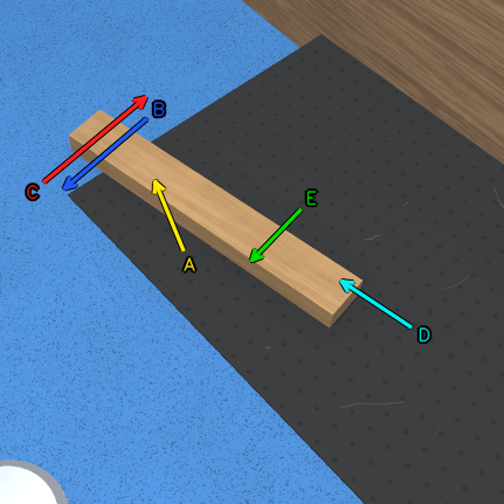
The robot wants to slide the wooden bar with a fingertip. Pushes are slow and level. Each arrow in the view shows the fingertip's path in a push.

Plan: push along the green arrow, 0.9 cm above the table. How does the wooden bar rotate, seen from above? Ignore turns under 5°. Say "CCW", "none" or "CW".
CW
